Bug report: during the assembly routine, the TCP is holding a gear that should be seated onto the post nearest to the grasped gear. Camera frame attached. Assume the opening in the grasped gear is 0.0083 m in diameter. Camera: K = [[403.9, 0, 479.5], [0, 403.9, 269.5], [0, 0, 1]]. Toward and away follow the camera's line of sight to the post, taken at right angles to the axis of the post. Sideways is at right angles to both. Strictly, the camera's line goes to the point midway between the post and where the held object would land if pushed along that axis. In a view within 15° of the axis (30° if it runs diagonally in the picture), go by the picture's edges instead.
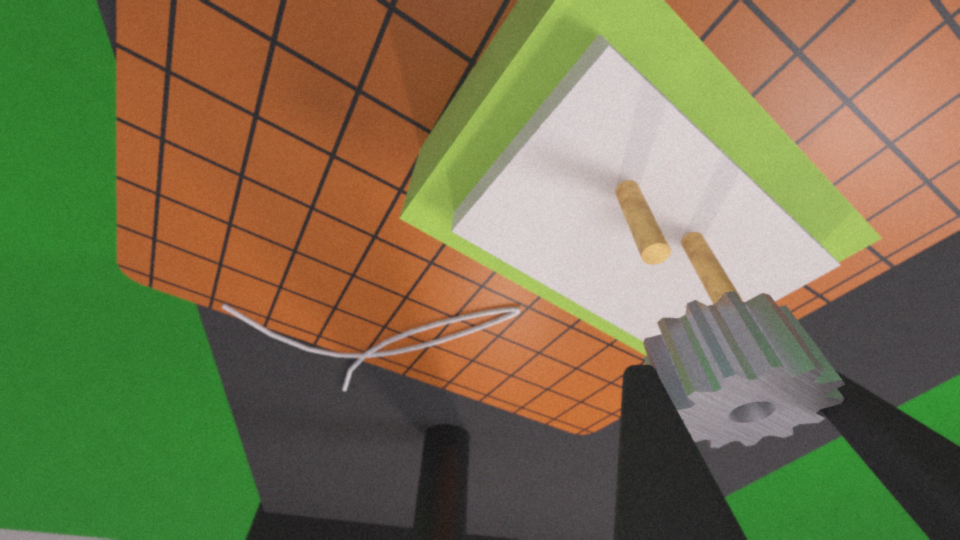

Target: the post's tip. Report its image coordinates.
(656, 254)
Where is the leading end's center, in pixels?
(713, 339)
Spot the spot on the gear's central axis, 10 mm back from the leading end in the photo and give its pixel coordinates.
(733, 377)
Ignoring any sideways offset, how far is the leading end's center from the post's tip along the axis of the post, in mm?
29.7 mm
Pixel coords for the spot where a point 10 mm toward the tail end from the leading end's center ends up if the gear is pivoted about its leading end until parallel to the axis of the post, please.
(732, 377)
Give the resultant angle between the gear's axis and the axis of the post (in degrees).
1°
